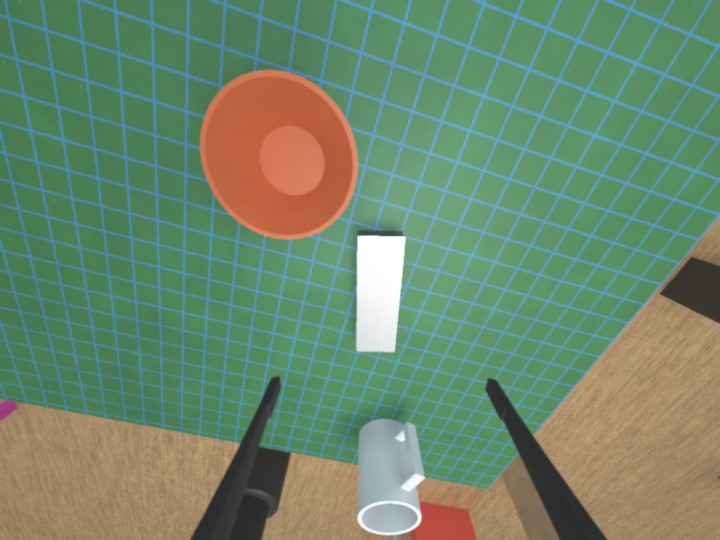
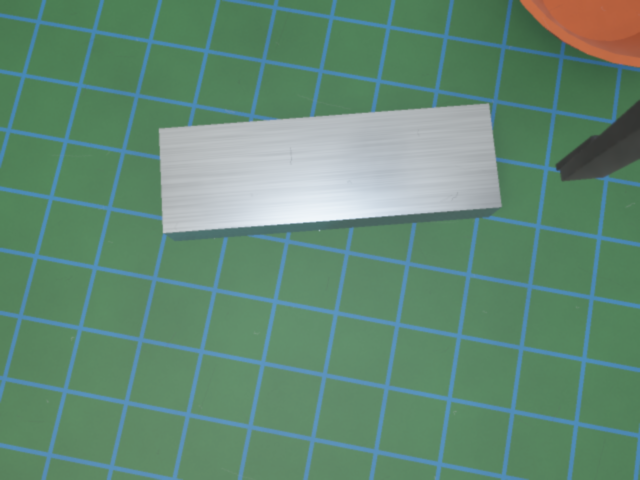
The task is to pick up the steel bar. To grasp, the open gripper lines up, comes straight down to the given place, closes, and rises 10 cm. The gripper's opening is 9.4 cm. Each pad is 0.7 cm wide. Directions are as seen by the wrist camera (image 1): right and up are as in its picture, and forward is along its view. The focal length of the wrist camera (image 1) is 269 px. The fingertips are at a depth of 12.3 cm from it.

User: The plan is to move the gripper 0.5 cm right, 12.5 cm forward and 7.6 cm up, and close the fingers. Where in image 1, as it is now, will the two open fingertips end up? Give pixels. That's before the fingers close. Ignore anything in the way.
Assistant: (326, 242) and (428, 243)

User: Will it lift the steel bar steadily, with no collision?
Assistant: No.

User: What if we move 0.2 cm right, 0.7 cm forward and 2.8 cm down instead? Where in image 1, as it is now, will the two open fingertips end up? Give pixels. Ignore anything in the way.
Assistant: (289, 434) and (484, 436)

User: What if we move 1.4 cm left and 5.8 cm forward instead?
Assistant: (284, 346) and (424, 347)

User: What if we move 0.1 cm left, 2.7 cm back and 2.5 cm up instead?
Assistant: (254, 343) and (519, 345)

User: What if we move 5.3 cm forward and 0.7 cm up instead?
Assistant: (304, 336) and (448, 338)
